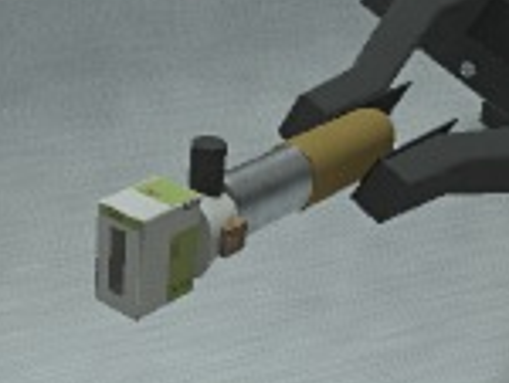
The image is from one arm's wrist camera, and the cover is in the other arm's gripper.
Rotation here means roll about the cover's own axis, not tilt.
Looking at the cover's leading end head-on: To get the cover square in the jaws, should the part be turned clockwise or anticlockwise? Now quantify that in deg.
24° clockwise

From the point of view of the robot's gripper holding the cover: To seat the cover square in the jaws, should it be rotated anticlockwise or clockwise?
anticlockwise

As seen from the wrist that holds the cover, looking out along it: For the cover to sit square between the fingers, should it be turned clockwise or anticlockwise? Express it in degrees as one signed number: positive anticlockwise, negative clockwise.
24
